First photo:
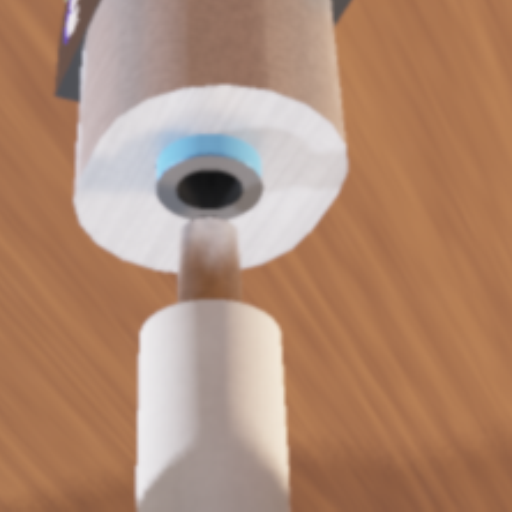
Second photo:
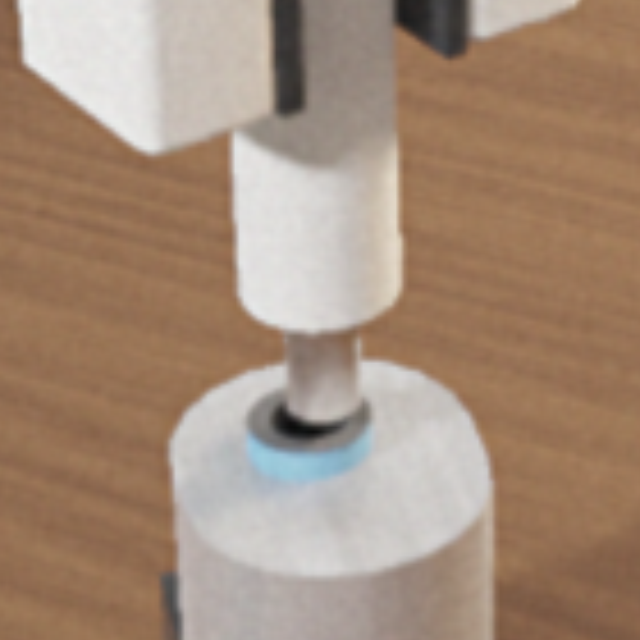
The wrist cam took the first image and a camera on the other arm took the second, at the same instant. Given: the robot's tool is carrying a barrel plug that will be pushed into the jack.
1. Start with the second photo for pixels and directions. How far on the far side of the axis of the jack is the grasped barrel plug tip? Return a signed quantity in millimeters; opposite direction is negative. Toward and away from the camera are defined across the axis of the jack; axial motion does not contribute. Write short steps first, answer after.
The second photo: tip at (324, 408), jack at (309, 418)
The first photo: tip at (208, 228), jack at (209, 189)
Let g be the gap along the axis, d the offset away from the second photo's camera, and s the offset to the right in the second photo
s ≈ 1.2 mm
In the second photo it looks 0.6 mm out along the axis: 0.82 g + 0.58 d = 0.6
In the first photo it looks 3.3 mm out along the axis: 0.8 g - 0.51 d + 0.32 s = 3.3
Solving: g = 2.3 mm, d = -2.2 mm
Final answer: -2.2
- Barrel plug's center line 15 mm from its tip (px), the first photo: (211, 382)
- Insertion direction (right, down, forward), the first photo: [0.00, -0.70, 0.72]
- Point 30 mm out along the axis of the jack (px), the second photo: (296, 77)
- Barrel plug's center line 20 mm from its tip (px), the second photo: (316, 183)
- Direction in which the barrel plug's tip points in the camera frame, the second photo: [-0.08, 0.88, 0.47]
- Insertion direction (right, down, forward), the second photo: [-0.08, 0.88, 0.47]
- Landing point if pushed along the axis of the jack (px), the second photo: (325, 433)
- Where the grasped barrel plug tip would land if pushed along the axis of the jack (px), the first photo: (207, 206)
